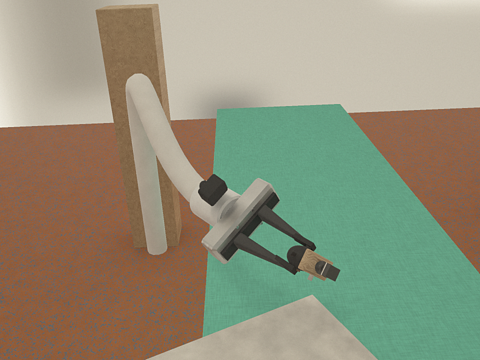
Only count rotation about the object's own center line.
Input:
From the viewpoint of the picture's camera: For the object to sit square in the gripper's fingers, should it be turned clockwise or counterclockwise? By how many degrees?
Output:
clockwise, 17°
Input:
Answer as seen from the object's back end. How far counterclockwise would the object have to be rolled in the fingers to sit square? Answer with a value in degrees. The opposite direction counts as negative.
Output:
17
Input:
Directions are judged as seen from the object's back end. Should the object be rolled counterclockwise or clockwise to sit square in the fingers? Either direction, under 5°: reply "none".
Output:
counterclockwise
